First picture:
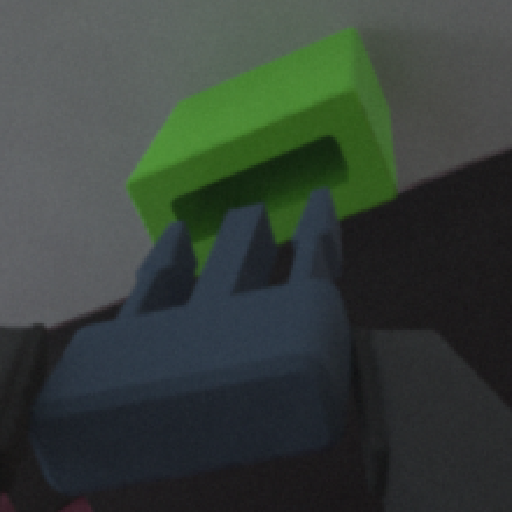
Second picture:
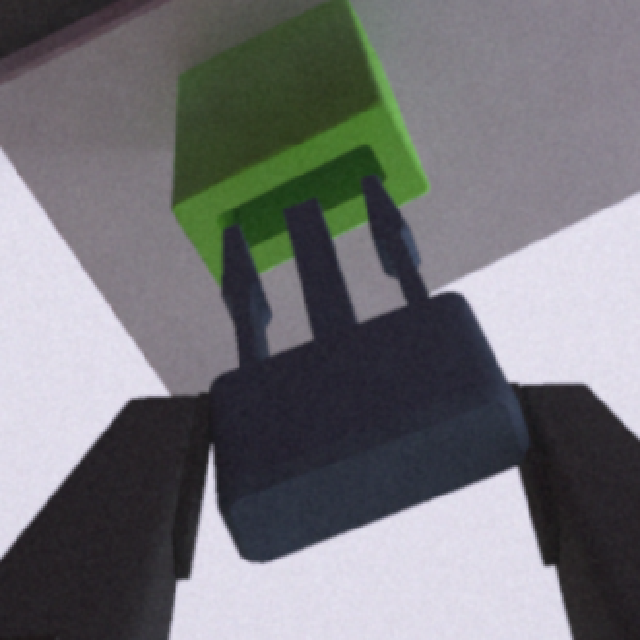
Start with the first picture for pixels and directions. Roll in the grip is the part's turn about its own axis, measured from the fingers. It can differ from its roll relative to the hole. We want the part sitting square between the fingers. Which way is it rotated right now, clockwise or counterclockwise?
Right now it's rotated counterclockwise, by 16.7°.

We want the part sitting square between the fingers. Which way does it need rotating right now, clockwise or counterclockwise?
It needs rotating clockwise, by 16.7°.

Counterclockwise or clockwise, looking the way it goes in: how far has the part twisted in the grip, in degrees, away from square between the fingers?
counterclockwise, 16.7 degrees

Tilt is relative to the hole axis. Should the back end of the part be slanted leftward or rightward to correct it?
It should be slanted rightward.

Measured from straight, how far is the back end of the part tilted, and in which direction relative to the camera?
2.7°, away from the camera

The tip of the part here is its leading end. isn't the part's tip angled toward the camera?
yes

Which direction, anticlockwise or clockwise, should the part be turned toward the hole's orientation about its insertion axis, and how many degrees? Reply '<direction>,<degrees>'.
anticlockwise,8.4

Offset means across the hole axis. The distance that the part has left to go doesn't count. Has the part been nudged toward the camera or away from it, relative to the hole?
Away from it

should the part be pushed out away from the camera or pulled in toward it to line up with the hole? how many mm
pulled in toward the camera, 1.7 mm

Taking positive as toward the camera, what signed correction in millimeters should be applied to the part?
+1.7 mm
